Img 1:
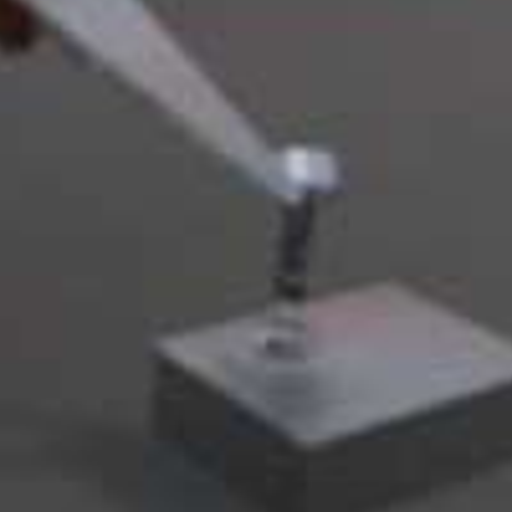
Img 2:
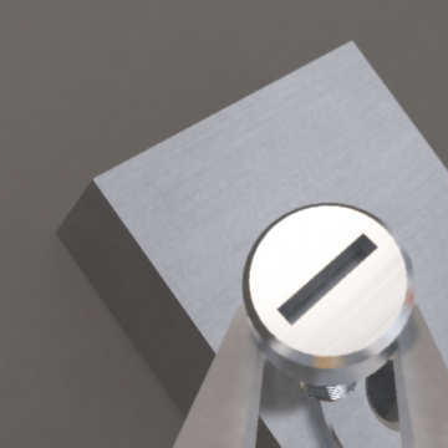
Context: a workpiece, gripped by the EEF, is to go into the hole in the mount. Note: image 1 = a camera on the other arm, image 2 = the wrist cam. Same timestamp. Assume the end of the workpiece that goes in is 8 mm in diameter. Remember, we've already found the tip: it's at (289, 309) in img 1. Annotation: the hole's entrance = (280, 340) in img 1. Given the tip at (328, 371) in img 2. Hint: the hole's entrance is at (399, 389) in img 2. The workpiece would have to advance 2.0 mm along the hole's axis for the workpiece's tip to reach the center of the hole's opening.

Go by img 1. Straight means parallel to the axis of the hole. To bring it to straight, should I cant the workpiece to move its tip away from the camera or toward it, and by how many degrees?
Tip away from the camera, 30°
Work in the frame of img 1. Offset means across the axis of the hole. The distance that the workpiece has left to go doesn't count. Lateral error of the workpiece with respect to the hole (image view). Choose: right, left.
Right
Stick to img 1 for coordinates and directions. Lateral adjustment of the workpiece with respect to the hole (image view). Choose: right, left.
Left
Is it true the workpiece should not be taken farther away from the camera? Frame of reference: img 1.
Yes
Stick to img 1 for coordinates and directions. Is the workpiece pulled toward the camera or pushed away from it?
pushed
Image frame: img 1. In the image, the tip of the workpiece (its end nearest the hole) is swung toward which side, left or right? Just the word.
left
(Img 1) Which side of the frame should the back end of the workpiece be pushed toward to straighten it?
Left
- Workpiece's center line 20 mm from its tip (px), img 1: (300, 219)
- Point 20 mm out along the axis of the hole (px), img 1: (284, 251)
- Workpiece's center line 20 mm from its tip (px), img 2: (328, 325)
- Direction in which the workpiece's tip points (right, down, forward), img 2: [0.00, 0.50, 0.87]
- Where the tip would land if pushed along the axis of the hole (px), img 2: (320, 374)
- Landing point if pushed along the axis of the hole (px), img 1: (289, 318)
